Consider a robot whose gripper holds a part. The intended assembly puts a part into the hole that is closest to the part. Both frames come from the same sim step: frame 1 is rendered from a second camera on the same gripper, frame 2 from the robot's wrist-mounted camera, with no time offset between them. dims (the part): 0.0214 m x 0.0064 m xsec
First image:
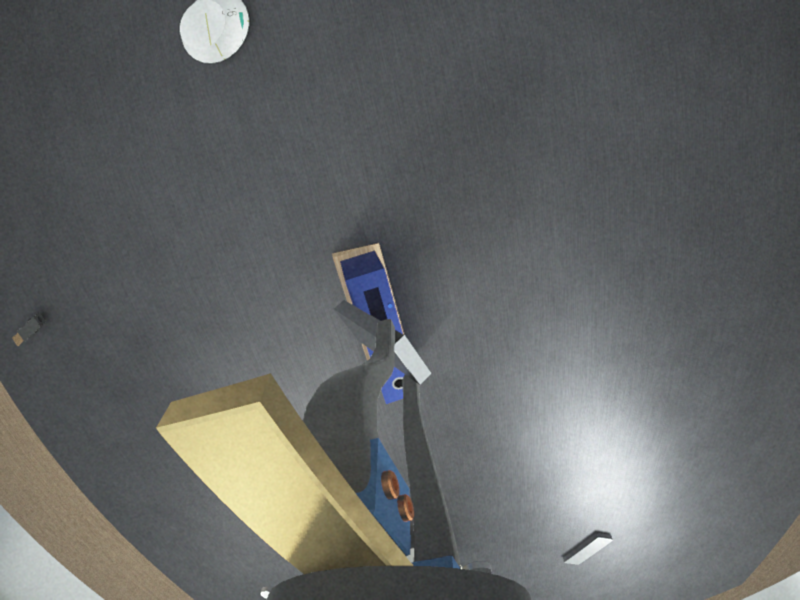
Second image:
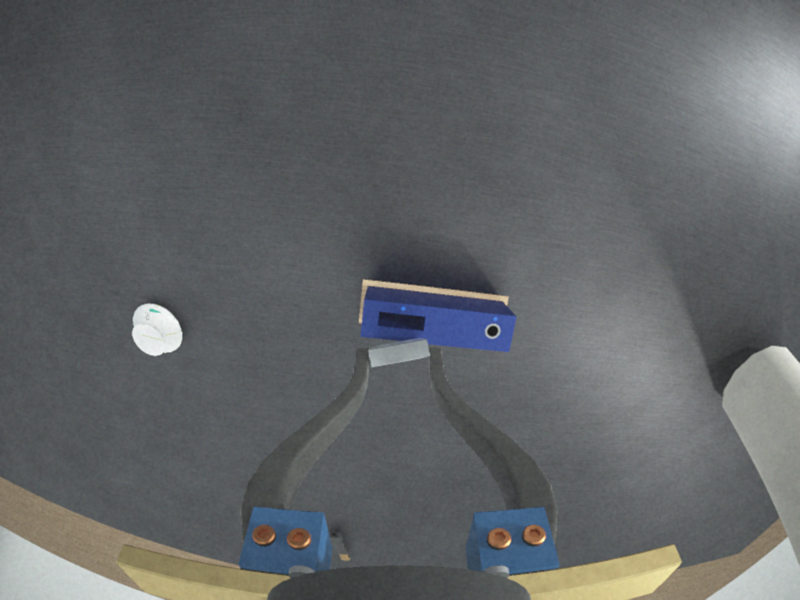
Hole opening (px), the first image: (377, 309)
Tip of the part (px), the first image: (351, 320)
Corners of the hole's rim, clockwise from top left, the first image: (363, 291), (378, 286), (390, 327), (375, 331)
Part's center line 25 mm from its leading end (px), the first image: (376, 337)
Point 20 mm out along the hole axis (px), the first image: (384, 329)
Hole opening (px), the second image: (401, 321)
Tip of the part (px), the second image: (398, 348)
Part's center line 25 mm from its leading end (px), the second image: (398, 350)
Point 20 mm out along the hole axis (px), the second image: (402, 335)
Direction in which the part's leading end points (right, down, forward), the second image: [0.00, 0.07, 1.00]
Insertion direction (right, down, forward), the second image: [-0.01, -0.27, 0.96]
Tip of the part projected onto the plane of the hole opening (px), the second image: (398, 346)
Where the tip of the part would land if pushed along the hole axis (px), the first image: (350, 318)
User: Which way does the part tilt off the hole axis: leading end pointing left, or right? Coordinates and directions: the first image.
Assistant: Left
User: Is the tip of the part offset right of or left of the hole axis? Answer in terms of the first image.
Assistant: Left
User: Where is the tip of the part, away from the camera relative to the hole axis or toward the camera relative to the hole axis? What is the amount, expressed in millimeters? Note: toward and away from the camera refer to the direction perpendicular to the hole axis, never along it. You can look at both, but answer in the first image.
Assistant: 0.1 mm away
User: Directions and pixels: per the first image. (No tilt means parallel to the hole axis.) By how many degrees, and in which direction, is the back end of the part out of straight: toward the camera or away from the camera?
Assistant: 3°, toward the camera
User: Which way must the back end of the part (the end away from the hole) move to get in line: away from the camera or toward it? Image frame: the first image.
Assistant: Away from the camera
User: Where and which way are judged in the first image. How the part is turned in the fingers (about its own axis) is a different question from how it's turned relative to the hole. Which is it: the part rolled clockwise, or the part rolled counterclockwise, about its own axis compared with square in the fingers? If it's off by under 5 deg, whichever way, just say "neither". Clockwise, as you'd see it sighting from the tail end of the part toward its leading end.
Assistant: Counterclockwise
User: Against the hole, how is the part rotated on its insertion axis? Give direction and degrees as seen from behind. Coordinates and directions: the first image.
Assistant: Anticlockwise 17°
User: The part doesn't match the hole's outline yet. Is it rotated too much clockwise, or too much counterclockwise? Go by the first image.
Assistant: It's rotated too much counterclockwise.
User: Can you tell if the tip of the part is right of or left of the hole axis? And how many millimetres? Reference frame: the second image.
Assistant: 1.9 mm left
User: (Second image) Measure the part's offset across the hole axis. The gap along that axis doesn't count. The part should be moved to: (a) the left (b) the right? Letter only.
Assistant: b
